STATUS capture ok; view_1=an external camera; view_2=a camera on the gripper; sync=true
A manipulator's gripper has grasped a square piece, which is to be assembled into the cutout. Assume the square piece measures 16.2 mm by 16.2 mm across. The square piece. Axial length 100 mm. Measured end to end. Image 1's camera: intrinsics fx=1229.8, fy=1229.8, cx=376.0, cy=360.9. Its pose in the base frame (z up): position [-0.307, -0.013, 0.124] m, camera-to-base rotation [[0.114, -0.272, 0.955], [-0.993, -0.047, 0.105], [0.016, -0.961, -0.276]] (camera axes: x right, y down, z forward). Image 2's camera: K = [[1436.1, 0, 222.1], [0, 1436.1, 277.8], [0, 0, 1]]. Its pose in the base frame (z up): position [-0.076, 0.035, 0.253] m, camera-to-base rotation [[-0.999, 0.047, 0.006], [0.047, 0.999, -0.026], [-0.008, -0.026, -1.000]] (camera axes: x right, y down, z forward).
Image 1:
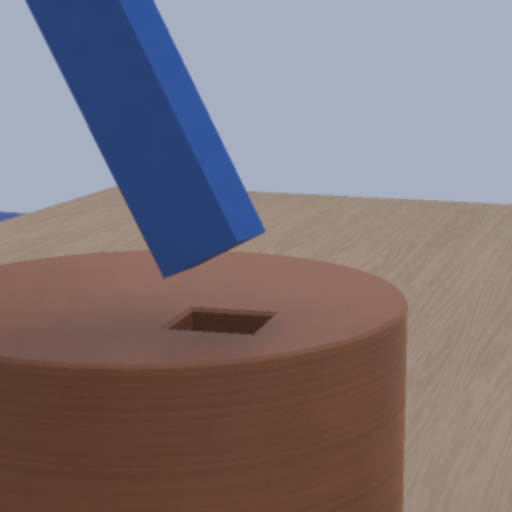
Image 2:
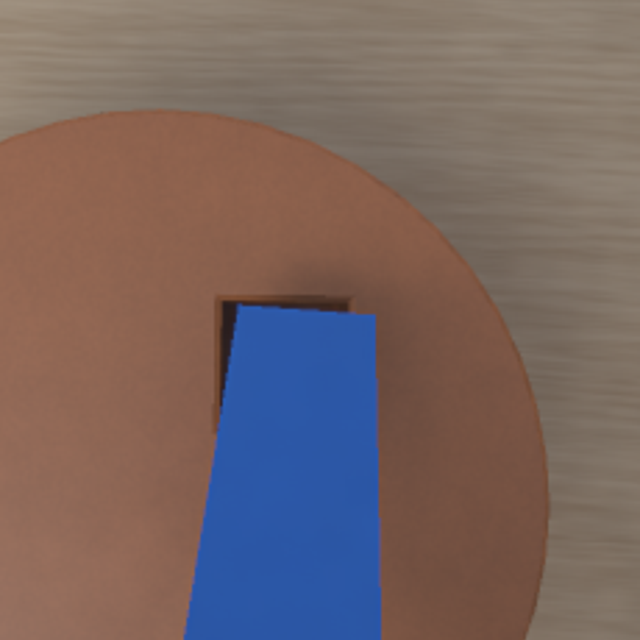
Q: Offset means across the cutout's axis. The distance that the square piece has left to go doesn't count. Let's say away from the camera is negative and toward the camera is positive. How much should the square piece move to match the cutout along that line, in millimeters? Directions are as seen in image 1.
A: -1.7 mm
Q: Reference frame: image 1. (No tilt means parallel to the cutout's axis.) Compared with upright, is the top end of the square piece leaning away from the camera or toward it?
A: away
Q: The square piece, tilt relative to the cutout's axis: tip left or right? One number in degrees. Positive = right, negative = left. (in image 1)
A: +25
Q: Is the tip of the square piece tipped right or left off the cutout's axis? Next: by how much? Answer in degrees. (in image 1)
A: 25° right
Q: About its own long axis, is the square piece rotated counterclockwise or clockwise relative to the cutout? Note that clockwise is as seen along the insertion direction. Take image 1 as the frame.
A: Clockwise
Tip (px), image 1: [216, 254]
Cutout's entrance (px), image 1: [220, 320]
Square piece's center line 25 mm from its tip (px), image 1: [156, 132]
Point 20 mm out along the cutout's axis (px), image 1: [218, 216]
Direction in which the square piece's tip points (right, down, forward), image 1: [0.43, 0.90, 0.10]
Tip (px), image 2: [302, 369]
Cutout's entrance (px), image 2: [284, 365]
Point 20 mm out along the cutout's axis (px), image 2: [290, 371]
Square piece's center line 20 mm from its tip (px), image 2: [295, 461]
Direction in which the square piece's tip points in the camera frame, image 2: [0.09, -0.44, 0.89]
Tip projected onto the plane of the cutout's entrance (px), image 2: [297, 365]
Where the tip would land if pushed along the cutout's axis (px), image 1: [217, 322]
